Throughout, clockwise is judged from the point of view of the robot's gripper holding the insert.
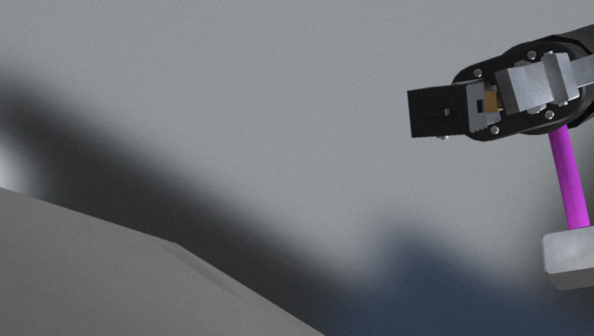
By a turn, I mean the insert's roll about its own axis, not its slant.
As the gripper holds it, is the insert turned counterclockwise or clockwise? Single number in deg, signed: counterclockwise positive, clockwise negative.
12
